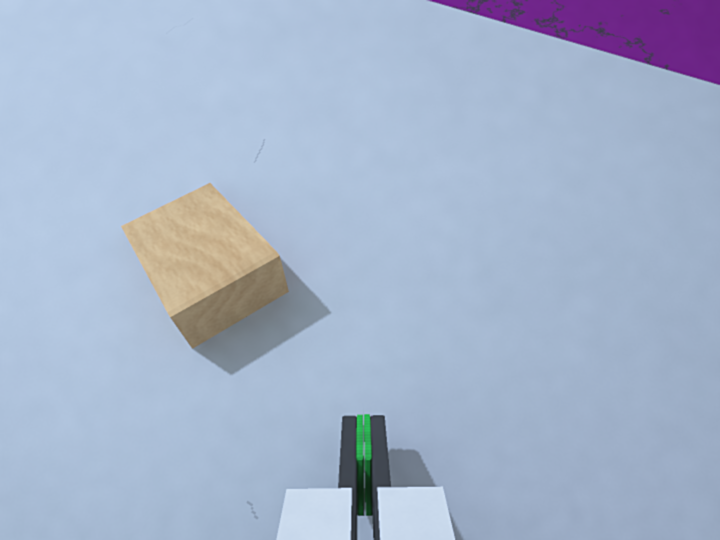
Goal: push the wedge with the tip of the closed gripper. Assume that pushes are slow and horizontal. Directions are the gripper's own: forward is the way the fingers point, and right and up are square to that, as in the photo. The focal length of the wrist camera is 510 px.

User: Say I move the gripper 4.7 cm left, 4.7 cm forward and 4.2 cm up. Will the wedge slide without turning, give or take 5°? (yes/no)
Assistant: no

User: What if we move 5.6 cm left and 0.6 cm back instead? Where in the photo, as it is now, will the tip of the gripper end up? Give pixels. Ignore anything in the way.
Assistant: (153, 455)

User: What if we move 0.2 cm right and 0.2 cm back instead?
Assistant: (371, 444)
